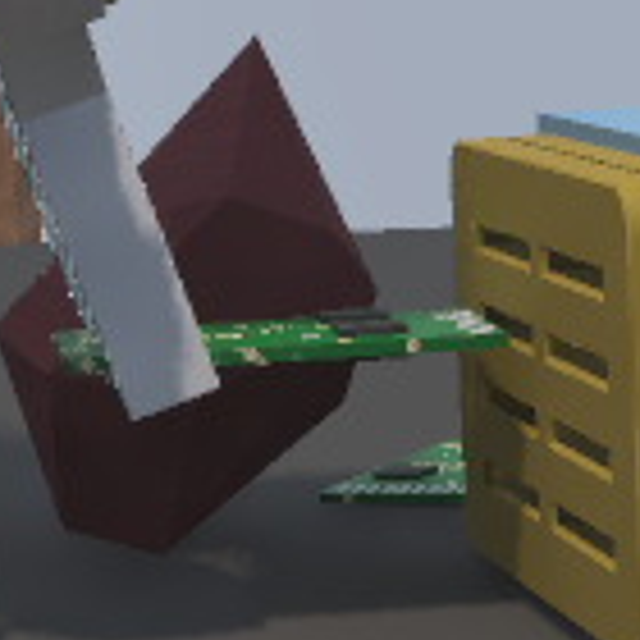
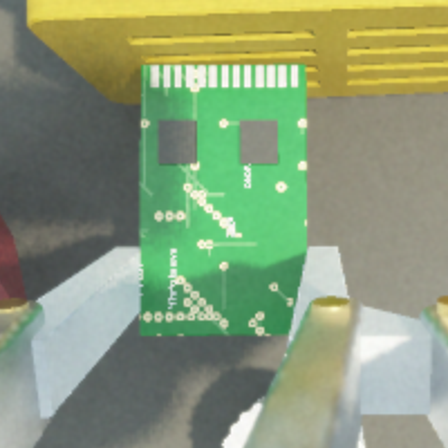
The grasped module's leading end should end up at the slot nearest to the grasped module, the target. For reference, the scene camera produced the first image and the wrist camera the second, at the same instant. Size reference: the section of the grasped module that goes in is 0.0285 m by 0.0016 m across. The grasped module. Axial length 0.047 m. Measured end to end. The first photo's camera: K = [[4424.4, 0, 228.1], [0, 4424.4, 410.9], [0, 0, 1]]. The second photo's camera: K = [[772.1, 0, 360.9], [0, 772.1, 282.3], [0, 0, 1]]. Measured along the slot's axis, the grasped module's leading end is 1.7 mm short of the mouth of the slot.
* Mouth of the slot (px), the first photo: (504, 327)
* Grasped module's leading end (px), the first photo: (487, 327)
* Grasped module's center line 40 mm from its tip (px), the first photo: (123, 349)
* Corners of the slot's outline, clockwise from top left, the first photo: (478, 307), (531, 331), (532, 349), (479, 324)
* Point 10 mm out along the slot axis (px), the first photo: (414, 333)
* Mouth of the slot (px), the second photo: (229, 55)
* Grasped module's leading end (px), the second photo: (224, 65)
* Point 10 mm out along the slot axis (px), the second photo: (231, 112)
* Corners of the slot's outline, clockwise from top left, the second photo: (145, 57), (312, 50), (312, 54), (148, 60)
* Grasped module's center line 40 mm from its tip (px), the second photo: (224, 295)
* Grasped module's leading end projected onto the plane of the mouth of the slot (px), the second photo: (223, 56)
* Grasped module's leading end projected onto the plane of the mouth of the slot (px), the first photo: (502, 326)
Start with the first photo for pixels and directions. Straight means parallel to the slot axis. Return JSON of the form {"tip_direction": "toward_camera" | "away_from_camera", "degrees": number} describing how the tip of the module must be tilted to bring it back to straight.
{"tip_direction": "away_from_camera", "degrees": 2.0}
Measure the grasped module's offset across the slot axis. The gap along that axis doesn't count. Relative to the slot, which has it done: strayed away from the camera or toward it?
away
